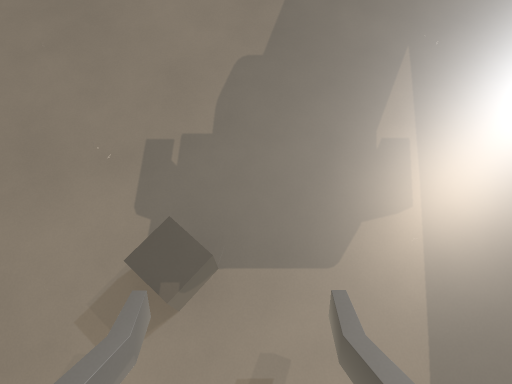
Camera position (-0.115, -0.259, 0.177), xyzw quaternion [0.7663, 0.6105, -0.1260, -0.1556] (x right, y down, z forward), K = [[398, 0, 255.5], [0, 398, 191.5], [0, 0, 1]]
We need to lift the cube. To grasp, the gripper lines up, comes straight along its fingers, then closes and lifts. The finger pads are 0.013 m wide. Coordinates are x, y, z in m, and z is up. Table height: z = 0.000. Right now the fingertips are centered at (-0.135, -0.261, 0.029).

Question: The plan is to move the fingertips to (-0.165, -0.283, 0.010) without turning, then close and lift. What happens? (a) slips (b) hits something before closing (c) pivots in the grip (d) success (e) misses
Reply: d
